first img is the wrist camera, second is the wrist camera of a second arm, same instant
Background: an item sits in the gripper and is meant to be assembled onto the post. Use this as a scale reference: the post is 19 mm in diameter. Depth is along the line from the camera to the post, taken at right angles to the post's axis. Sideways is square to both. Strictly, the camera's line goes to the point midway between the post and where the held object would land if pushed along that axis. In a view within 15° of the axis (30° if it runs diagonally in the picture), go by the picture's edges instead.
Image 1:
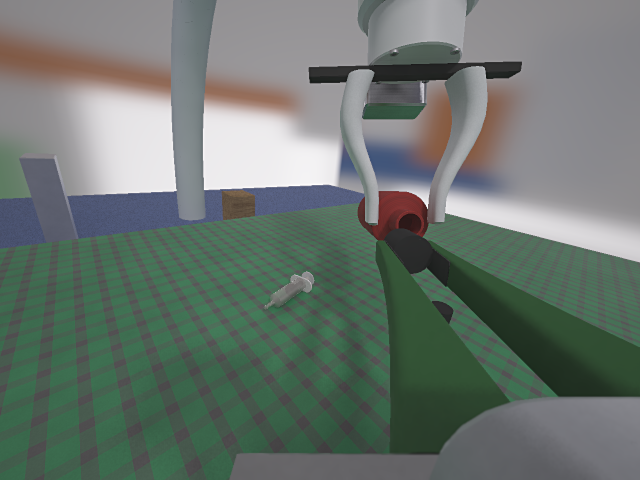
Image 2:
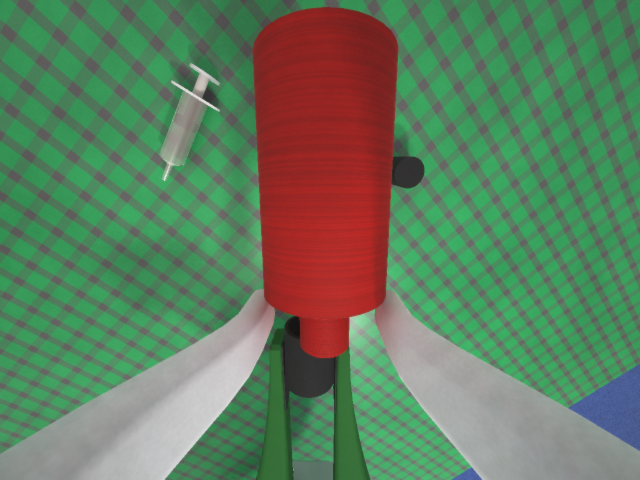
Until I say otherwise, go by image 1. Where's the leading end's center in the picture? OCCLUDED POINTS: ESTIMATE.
[399, 244]

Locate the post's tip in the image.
[409, 224]

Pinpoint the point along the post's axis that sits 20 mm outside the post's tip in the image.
[421, 229]

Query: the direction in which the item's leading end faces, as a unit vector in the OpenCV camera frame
[0.03, -0.20, 0.98]

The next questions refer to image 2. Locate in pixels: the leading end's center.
[310, 324]

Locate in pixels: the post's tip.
[324, 342]

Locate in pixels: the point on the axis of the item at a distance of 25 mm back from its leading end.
[309, 373]

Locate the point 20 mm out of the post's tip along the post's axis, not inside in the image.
[324, 387]

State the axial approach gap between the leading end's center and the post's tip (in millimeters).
0.4 mm

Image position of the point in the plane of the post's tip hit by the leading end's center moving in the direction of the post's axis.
[310, 323]

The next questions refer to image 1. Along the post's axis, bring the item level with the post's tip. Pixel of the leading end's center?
[399, 244]

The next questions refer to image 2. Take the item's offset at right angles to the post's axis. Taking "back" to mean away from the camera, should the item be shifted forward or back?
forward

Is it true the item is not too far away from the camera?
No
